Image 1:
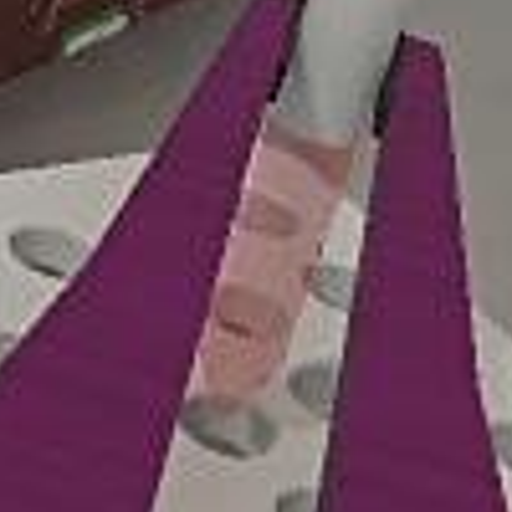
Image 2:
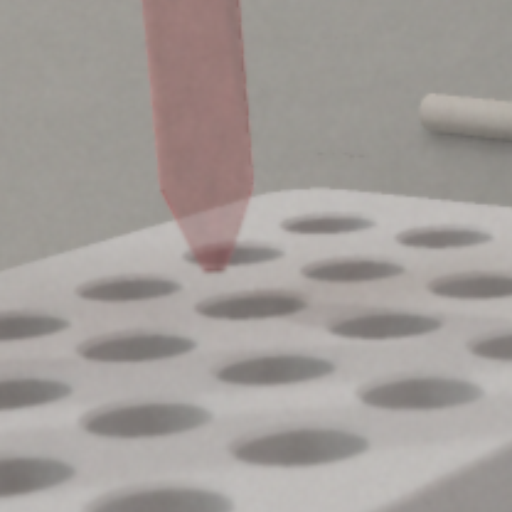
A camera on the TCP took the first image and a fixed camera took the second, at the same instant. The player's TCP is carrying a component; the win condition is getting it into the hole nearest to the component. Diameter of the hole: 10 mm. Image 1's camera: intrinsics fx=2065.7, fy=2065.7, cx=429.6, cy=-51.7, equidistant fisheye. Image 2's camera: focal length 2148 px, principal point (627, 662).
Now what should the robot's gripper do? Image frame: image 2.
Shift the component 3 mm to the right and 1 mm nearer to the camera. Then slide it straight in.

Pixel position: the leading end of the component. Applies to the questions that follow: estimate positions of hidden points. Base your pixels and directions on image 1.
(220, 413)

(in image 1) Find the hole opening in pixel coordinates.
(228, 422)

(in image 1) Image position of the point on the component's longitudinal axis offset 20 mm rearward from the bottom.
(276, 244)

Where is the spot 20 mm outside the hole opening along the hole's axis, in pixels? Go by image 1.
(287, 261)

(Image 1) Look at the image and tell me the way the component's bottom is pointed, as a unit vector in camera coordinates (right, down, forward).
[-0.31, 0.89, 0.34]

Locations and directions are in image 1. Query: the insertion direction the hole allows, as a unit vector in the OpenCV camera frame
[-0.33, 0.88, 0.36]

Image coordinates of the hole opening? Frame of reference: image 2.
(254, 304)

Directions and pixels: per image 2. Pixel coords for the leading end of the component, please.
(214, 270)

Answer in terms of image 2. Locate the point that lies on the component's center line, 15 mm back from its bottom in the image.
(200, 104)

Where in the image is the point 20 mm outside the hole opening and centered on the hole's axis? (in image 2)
(232, 83)

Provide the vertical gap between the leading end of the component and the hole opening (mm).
3 mm

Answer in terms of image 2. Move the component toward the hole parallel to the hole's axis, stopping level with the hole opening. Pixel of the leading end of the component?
(217, 303)

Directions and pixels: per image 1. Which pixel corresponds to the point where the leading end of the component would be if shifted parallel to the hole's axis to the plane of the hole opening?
(211, 437)
